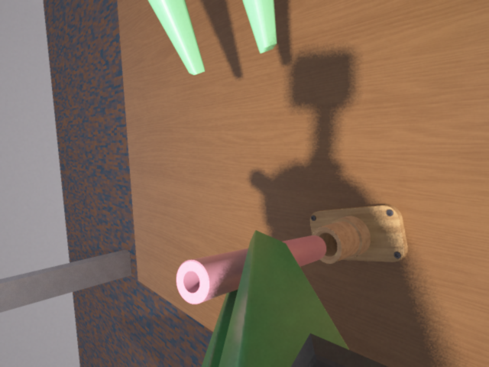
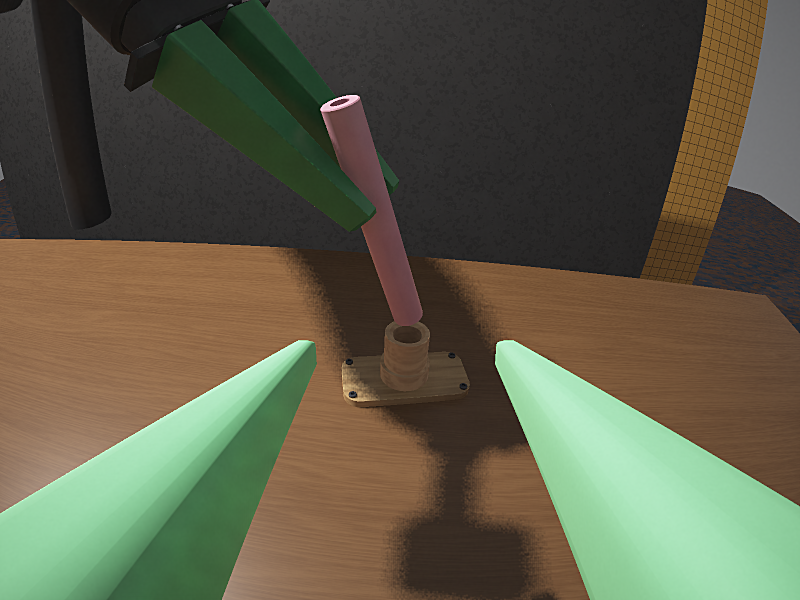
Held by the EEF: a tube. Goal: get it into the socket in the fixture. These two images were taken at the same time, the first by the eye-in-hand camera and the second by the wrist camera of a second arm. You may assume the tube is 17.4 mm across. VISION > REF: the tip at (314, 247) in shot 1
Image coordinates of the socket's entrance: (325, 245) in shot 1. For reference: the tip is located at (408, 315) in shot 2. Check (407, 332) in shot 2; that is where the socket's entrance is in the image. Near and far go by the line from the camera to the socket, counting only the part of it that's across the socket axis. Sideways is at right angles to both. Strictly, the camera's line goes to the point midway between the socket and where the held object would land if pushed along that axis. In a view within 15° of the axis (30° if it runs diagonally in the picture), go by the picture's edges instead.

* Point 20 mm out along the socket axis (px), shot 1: (308, 251)
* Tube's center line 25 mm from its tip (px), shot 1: (299, 251)
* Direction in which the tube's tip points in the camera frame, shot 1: [0.54, 0.05, 0.84]
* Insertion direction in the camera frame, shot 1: [0.76, -0.11, 0.64]
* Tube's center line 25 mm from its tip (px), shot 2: (398, 283)
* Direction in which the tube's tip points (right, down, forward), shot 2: [0.22, 0.70, 0.68]
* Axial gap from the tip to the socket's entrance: 13.6 mm
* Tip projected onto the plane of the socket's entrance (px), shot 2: (406, 333)
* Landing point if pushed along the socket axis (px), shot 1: (326, 243)

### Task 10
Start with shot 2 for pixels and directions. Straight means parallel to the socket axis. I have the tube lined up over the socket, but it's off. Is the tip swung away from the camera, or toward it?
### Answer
Away from the camera.

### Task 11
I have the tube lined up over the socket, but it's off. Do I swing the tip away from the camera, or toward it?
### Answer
Toward the camera.

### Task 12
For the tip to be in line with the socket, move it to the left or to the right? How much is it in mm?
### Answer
0.5 mm right

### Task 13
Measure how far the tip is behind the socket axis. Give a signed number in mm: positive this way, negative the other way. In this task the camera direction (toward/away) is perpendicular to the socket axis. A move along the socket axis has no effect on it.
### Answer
-1.4

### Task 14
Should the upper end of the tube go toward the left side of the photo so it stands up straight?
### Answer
No

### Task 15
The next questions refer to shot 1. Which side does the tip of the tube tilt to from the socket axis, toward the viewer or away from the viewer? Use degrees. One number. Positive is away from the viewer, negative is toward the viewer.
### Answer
+19.0

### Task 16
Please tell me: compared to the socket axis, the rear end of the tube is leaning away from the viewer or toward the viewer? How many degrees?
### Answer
19.0° toward
